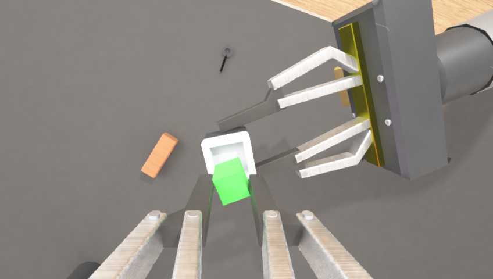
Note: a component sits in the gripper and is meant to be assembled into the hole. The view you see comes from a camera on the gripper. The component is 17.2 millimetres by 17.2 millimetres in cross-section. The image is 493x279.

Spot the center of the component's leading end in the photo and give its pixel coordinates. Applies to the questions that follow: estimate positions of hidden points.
[231, 171]
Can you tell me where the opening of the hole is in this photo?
[229, 160]
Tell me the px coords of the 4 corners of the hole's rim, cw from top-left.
[209, 147], [242, 141], [249, 172], [216, 178]
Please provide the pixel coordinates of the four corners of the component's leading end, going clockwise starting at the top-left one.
[214, 165], [238, 156], [247, 178], [224, 186]
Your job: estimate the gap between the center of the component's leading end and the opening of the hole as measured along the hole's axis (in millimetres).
10.4 mm
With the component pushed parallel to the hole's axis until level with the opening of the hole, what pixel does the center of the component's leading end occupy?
[231, 166]
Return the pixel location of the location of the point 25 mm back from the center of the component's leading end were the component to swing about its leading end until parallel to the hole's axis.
[231, 187]
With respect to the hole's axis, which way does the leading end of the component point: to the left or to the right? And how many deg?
0°
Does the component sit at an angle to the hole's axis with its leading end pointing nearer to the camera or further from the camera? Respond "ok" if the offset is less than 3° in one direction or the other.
ok
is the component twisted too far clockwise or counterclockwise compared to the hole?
counterclockwise
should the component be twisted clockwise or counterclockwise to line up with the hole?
clockwise
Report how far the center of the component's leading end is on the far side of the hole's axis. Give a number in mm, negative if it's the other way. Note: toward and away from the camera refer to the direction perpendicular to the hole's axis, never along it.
+4.8
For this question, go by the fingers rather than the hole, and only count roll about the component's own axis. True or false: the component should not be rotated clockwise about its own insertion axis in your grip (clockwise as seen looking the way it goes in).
False
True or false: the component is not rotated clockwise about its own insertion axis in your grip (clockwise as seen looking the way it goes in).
True
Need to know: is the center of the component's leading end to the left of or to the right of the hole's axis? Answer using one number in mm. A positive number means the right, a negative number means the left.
+1.1
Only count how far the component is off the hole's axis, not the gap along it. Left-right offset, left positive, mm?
-1.1 mm
